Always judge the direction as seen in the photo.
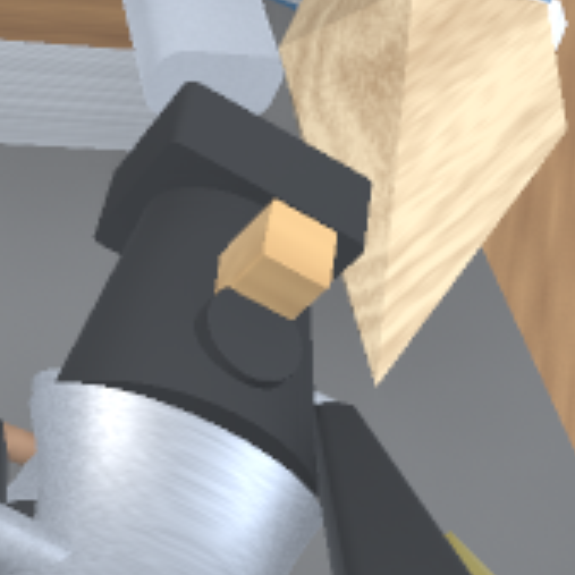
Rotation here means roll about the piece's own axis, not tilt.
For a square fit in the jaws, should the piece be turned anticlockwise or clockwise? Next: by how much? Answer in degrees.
31° anticlockwise

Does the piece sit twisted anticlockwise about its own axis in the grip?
No
